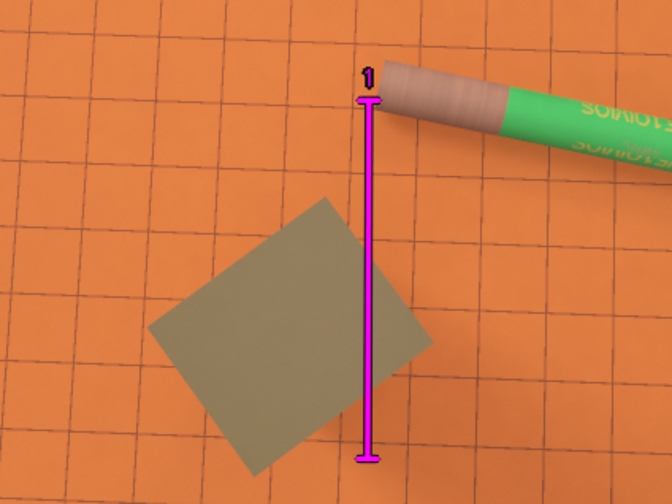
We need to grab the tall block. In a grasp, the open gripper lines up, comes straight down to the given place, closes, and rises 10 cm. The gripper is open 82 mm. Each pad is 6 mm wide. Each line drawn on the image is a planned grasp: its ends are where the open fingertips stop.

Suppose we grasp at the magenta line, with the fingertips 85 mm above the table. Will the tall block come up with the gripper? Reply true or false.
false
